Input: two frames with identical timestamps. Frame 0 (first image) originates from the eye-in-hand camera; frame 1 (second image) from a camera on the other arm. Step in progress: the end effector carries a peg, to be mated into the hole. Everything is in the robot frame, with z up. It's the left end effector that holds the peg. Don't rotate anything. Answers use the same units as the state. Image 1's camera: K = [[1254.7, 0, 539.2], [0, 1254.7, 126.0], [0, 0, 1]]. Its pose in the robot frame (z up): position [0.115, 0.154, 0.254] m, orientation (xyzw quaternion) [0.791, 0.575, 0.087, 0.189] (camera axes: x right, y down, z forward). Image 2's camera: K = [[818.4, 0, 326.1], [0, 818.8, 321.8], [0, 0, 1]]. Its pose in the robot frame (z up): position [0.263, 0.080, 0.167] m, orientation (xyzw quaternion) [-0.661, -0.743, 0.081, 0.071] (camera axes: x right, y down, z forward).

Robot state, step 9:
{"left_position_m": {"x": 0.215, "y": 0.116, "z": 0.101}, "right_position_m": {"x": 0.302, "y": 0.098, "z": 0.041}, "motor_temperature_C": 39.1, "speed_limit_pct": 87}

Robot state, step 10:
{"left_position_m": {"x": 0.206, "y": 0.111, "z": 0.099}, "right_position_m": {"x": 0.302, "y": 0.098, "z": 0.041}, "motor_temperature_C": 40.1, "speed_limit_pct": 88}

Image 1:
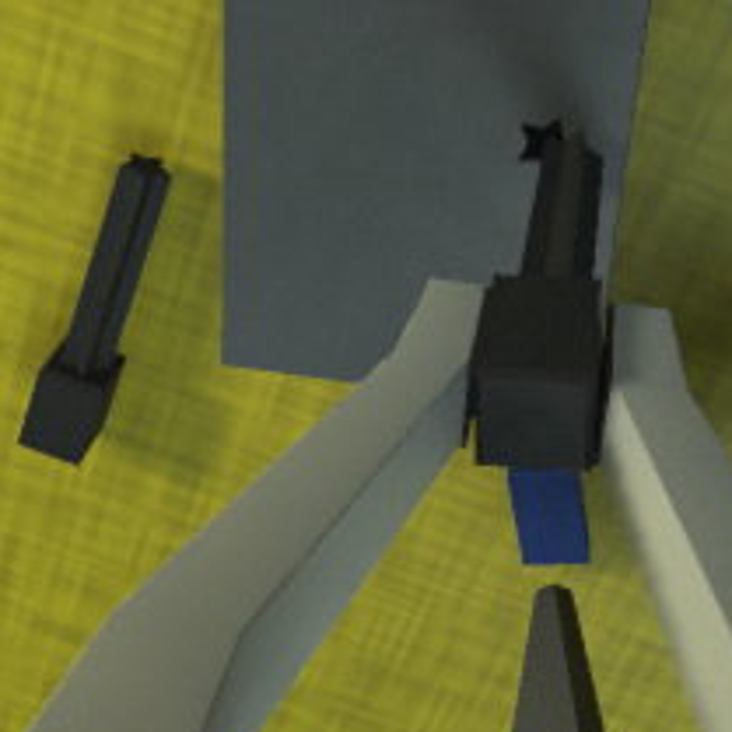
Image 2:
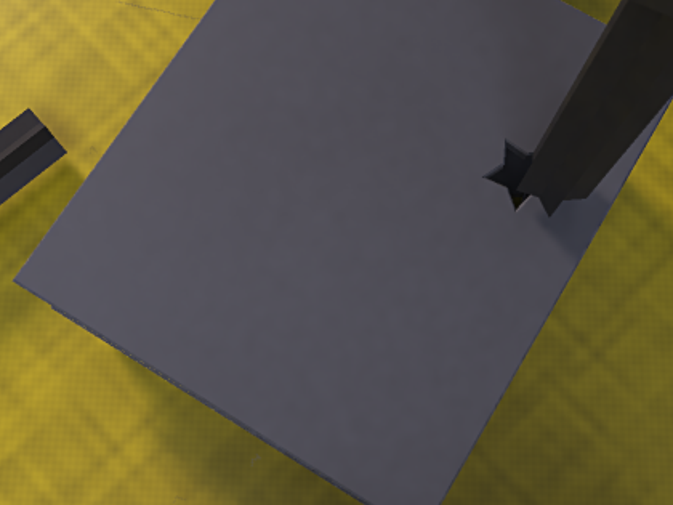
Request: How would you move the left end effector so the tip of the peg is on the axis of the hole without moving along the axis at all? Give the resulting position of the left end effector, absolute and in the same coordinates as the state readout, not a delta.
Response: {"x": 0.204, "y": 0.107, "z": 0.099}
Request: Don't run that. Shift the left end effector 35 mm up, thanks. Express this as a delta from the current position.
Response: {"x": 0.000, "y": 0.000, "z": 0.035}
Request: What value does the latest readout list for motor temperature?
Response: 40.1 C
